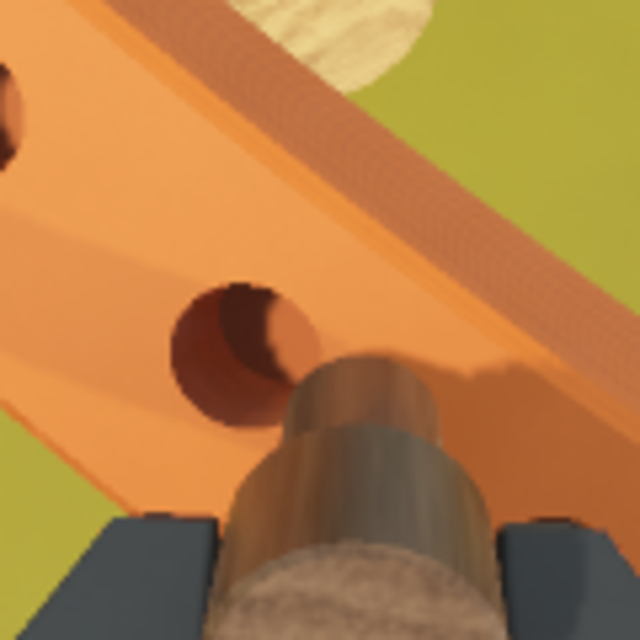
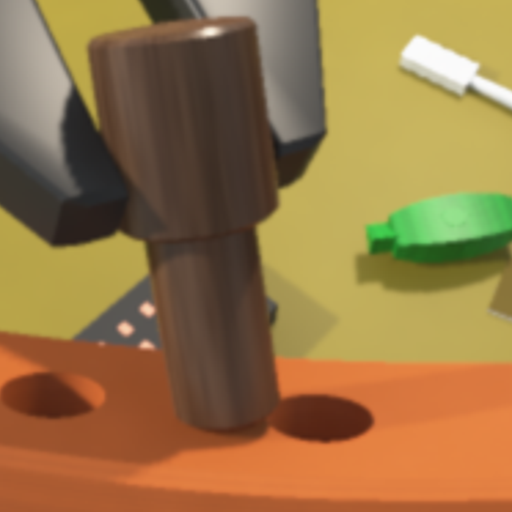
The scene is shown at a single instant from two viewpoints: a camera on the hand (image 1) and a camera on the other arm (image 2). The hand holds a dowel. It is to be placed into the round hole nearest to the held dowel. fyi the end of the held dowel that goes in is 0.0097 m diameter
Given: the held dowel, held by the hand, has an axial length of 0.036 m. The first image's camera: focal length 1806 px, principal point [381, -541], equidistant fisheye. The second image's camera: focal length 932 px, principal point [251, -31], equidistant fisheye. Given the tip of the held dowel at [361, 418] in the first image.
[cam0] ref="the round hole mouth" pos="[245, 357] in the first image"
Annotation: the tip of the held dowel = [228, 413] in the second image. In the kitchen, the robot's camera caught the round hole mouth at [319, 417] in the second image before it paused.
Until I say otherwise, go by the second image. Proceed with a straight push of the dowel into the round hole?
No. Swing the dowel's back end 10.2° to the right, pivoting on its tip. Shift the dowel 8.2 mm to the right and 1.9 mm further from the camera. Then push it straight in.
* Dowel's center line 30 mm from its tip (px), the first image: [356, 627]
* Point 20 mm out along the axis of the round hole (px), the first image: [158, 440]
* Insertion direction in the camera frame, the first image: [0.16, 0.25, 0.96]
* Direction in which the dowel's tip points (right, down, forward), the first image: [0.00, 0.17, 0.99]
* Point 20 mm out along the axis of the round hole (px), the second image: [334, 214]
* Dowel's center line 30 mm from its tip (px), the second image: [179, 93]
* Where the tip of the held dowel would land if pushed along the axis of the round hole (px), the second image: [228, 421]
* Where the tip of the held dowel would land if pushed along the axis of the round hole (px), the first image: [364, 414]
